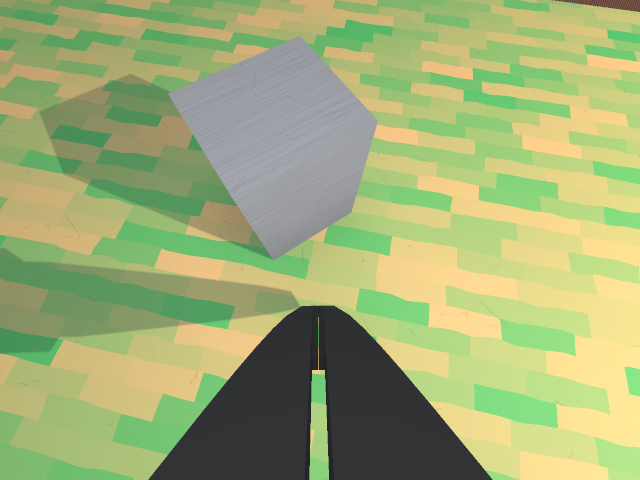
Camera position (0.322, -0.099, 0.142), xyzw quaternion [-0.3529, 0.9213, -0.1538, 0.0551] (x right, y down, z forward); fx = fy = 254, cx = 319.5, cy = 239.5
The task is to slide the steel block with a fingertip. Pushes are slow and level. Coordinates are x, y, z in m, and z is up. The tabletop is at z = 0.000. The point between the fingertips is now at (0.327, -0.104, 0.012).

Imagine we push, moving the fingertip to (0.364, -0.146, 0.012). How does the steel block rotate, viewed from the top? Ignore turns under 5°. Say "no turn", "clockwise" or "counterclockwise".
counterclockwise
